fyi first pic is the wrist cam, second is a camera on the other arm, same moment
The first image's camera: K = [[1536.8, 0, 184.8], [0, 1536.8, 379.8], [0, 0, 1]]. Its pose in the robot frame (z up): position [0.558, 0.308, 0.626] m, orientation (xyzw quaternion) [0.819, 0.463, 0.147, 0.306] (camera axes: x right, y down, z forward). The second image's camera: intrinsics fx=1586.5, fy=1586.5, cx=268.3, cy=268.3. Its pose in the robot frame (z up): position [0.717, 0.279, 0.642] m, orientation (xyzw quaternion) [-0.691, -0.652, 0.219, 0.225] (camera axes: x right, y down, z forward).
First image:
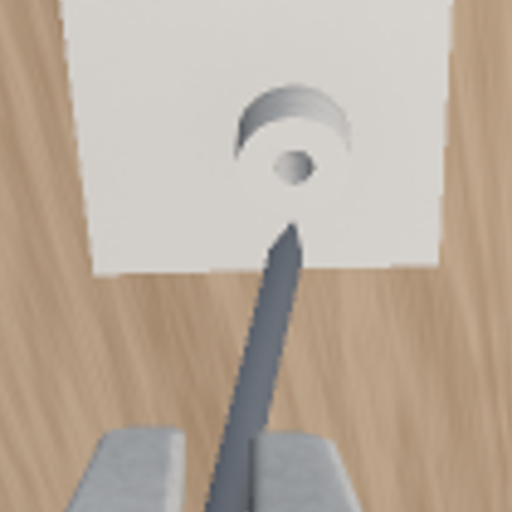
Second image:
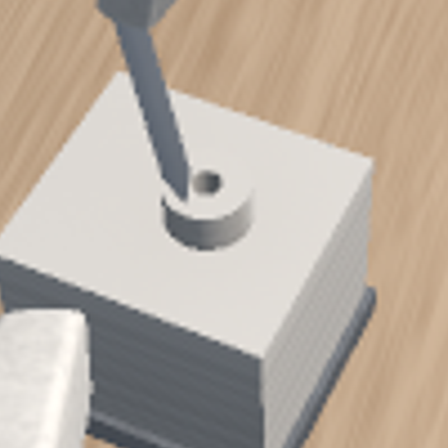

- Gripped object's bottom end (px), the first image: (293, 224)
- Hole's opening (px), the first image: (293, 167)
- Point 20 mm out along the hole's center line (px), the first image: (297, 318)
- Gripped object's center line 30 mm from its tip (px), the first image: (231, 485)
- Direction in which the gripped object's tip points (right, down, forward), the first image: [0.19, -0.66, 0.73]
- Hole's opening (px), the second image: (206, 183)
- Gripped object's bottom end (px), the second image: (184, 201)
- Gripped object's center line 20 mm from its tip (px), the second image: (139, 53)
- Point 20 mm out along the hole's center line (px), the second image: (197, 40)
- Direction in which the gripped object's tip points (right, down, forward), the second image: [0.16, 0.62, 0.77]
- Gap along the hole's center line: 1.8 mm
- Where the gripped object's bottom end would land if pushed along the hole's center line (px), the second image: (185, 212)
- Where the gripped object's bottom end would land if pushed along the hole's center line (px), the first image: (292, 211)
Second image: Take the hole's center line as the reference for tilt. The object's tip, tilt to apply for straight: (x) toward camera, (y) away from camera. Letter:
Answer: y
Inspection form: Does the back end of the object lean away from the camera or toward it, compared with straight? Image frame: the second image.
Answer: The back end leans 3° away from the camera.
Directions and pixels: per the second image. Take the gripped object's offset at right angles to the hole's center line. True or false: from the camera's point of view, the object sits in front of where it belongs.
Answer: True
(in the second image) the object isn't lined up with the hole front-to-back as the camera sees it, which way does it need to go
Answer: back, away from the camera
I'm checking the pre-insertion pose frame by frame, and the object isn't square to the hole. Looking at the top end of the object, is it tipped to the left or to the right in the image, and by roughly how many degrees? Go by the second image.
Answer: To the left, about 8°
